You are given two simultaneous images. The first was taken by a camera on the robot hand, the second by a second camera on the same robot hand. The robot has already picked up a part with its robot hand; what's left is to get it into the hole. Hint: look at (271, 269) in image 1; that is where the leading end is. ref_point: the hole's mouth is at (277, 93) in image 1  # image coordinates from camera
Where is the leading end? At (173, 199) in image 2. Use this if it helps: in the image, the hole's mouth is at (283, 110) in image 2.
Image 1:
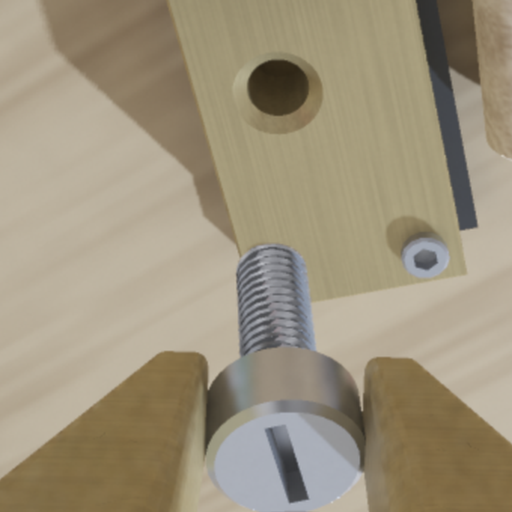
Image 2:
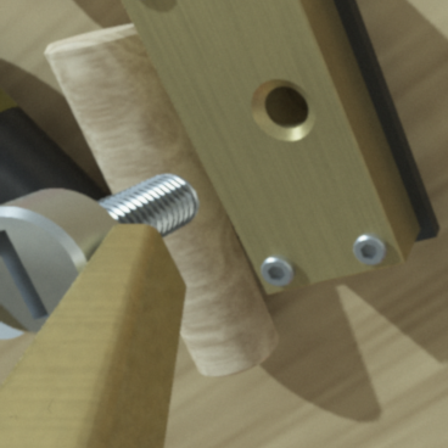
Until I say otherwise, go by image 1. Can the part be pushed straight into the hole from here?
Not yet. Swing the part's rear end 4 degrees to the left and 6 degrees toward the viewer, pivoting on its leading end. Then slide it straight in.

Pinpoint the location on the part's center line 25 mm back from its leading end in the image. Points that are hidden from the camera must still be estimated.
(284, 433)

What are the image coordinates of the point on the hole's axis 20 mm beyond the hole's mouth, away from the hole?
(275, 162)

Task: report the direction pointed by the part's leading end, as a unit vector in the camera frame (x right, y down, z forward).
[-0.06, -0.59, 0.80]

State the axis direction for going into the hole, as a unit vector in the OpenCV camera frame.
[0.01, -0.50, 0.86]

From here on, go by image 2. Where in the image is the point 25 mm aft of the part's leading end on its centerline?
(47, 262)

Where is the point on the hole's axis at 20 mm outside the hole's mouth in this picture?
(242, 143)

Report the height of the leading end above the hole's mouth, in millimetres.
44.9 mm

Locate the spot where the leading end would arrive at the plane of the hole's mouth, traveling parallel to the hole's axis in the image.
(283, 110)

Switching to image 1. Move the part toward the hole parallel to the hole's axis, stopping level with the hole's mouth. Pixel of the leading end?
(278, 93)
